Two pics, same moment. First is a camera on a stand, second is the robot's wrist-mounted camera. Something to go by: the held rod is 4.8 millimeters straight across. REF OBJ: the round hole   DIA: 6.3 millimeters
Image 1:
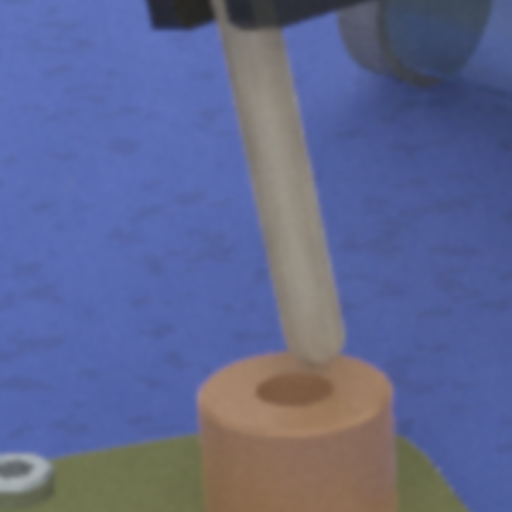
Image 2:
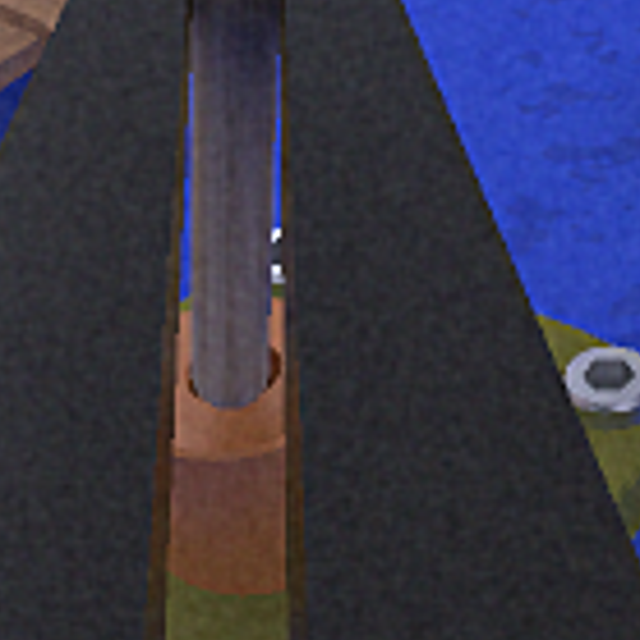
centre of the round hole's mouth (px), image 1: (294, 389)
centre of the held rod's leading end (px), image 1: (320, 363)
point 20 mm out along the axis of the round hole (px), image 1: (280, 155)
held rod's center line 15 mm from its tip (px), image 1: (283, 187)
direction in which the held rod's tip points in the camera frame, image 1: [0.15, 0.90, 0.42]
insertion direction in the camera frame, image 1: [0.00, 0.87, 0.50]
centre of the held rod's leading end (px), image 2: (229, 399)
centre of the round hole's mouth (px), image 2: (233, 370)
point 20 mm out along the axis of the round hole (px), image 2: (180, 116)
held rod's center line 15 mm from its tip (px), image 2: (232, 206)
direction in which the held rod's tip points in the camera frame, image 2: [-0.02, 0.87, 0.49]
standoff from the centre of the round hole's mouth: 0.8 mm
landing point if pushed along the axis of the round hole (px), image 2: (231, 409)
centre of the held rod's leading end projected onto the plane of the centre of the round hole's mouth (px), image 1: (321, 372)

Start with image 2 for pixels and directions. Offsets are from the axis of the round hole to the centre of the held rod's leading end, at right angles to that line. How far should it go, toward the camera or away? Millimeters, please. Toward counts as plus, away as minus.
-3.7 mm

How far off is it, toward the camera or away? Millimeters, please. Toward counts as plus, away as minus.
+3.7 mm

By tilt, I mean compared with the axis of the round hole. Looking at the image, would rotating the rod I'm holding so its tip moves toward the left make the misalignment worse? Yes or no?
Yes

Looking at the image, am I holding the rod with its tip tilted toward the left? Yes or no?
Yes

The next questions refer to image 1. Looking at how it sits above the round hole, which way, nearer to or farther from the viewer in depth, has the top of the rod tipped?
Away from the viewer

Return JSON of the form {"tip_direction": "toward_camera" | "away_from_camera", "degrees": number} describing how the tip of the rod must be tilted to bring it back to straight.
{"tip_direction": "away_from_camera", "degrees": 6}
